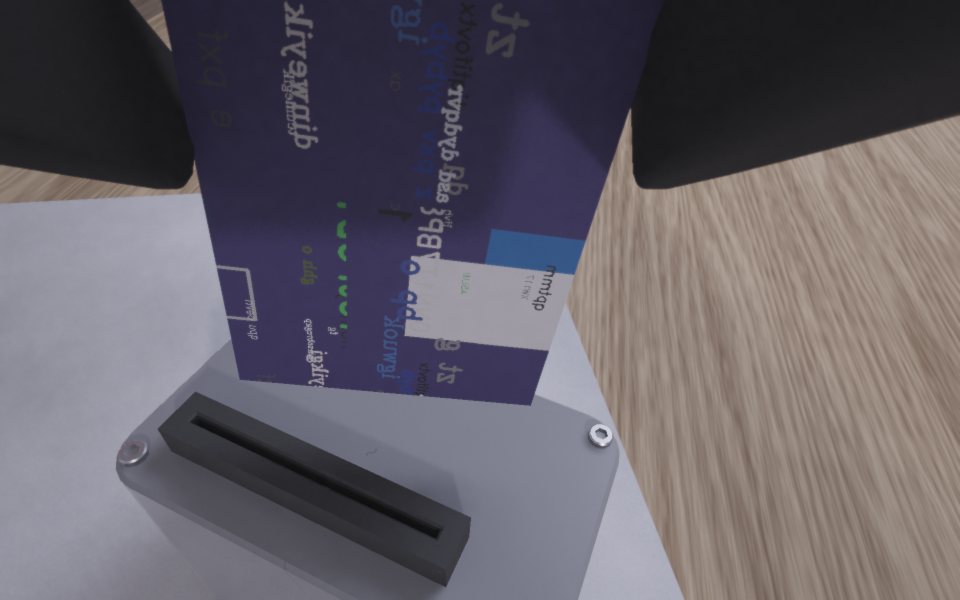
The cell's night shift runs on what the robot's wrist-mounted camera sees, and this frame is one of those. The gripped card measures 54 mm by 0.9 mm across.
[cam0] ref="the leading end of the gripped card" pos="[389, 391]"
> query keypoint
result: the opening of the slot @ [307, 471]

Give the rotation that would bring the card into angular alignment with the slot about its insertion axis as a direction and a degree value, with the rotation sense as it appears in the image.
clockwise 24 deg
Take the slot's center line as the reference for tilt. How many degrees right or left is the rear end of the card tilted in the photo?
6° right.
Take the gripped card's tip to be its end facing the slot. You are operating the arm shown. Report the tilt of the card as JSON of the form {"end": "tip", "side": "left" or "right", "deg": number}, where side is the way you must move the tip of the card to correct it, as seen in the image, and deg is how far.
{"end": "tip", "side": "right", "deg": 6}
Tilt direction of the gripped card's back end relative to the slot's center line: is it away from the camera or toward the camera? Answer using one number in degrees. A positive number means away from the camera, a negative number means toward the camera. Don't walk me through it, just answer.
1
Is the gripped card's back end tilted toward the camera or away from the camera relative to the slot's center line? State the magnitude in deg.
Away, 1 degree
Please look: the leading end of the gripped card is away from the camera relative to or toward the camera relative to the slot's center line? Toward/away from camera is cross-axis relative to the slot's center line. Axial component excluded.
Away
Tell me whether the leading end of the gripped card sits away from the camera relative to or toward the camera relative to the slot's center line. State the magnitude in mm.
Away, 4.9 mm
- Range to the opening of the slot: 11.7 cm
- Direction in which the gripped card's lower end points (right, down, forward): [-0.16, 0.74, 0.66]
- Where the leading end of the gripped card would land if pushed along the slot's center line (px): [393, 426]
